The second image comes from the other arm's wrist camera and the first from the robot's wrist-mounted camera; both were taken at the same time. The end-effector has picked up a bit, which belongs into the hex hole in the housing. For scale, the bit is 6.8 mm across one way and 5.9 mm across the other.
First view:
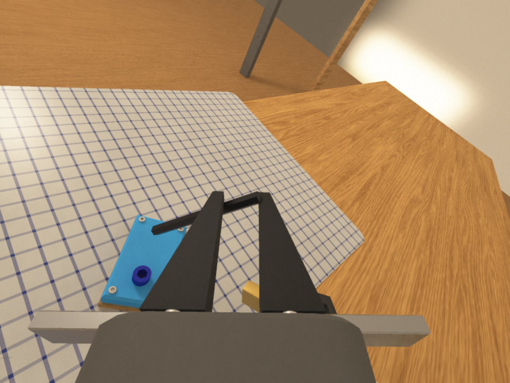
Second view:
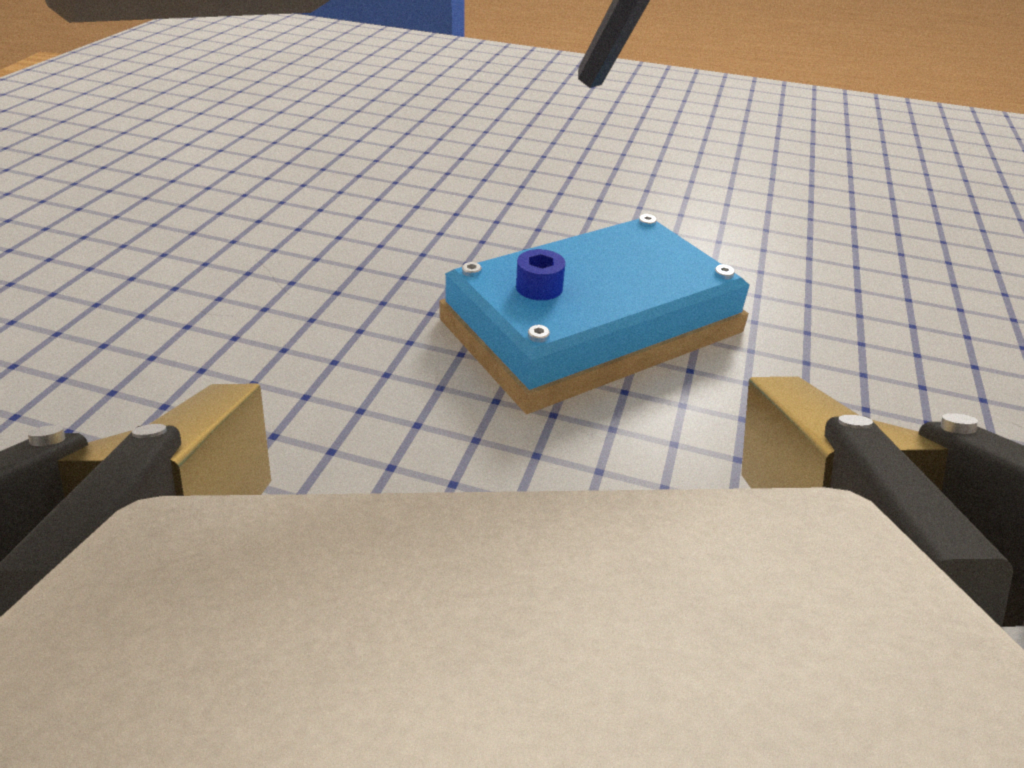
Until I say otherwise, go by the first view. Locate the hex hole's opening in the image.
(142, 273)
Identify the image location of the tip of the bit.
(155, 230)
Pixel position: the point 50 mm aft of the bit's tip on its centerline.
(214, 211)
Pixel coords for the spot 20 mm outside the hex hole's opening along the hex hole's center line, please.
(145, 262)
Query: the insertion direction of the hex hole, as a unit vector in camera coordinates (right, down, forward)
[-0.41, 0.62, 0.66]
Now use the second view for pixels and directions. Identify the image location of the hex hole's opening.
(541, 261)
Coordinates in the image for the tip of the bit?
(589, 77)
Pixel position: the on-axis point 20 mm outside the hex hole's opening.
(546, 191)
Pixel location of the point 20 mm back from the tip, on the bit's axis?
(623, 14)
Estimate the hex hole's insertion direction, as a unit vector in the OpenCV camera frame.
[-0.04, 0.77, 0.64]
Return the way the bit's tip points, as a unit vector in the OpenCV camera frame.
[-0.26, 0.29, 0.92]
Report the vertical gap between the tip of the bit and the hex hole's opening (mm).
47 mm
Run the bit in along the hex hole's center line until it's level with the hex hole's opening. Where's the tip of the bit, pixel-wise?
(571, 252)
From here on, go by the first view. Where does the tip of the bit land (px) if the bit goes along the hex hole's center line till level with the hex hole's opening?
(146, 261)
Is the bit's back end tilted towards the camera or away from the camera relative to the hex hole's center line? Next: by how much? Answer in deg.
Towards, 8 degrees
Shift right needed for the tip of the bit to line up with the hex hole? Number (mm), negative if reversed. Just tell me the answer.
-1
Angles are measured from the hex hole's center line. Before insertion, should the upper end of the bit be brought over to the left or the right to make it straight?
left
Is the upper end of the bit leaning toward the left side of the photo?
No
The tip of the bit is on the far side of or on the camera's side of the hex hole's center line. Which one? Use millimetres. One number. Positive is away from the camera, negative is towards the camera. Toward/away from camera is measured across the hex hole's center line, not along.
10
